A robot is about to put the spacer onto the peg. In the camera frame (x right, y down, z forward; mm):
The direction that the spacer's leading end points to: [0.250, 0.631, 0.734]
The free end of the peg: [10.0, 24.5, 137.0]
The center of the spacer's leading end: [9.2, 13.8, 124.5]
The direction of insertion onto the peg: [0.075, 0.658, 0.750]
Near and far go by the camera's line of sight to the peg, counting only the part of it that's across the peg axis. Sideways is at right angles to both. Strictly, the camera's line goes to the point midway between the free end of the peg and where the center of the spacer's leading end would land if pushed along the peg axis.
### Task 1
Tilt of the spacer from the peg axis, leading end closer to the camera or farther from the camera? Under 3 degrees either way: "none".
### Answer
none
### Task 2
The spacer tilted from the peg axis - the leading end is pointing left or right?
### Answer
Right
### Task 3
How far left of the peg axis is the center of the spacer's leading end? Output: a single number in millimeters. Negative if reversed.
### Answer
-0.5
